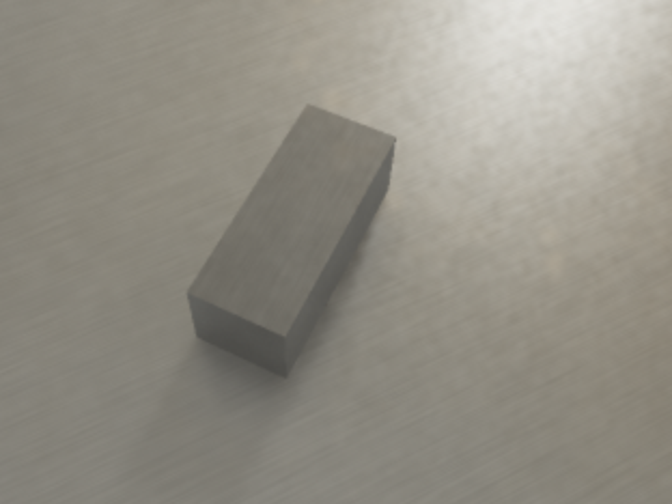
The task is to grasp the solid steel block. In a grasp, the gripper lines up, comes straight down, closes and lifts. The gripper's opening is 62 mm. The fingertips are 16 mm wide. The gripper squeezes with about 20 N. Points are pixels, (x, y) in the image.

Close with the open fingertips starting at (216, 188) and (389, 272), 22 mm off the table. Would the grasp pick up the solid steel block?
Yes.
